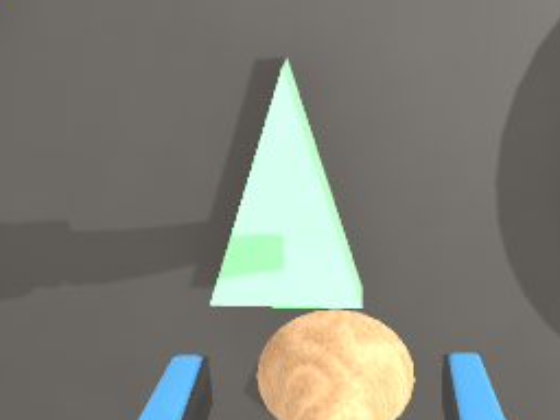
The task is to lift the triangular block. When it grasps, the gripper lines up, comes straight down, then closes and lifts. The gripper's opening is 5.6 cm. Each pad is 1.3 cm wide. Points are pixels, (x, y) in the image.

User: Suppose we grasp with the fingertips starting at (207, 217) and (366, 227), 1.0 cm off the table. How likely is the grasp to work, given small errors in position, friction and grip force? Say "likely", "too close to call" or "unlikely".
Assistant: likely
